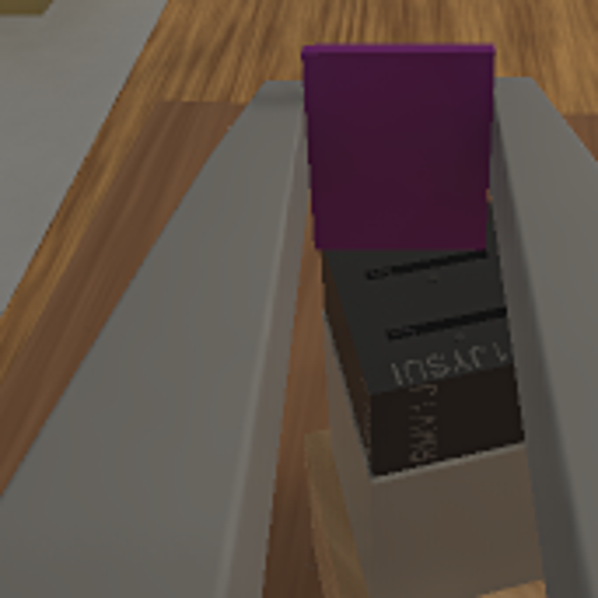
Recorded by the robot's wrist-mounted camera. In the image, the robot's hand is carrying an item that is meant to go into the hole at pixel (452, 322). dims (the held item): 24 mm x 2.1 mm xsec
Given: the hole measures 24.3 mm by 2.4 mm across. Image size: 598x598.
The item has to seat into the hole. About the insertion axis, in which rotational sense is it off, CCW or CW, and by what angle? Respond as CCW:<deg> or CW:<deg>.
CW:15.0

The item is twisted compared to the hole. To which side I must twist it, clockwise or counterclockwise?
Counterclockwise

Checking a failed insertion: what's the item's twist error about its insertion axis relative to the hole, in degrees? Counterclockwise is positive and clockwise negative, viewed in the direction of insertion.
-15.0°

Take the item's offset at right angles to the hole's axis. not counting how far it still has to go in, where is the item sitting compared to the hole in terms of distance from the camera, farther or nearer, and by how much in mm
nearer, 19.7 mm

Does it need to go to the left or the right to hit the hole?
right

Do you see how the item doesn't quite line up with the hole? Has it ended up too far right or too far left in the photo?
It's ended up too far left.
